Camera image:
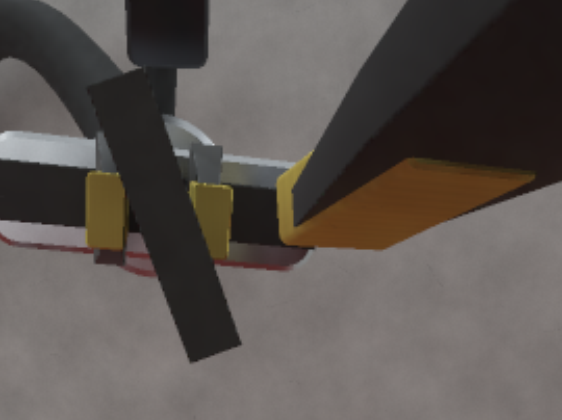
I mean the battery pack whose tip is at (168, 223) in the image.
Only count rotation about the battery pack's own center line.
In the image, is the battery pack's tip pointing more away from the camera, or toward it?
toward

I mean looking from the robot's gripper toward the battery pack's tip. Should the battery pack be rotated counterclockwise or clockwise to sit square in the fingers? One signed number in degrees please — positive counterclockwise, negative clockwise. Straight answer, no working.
24.3
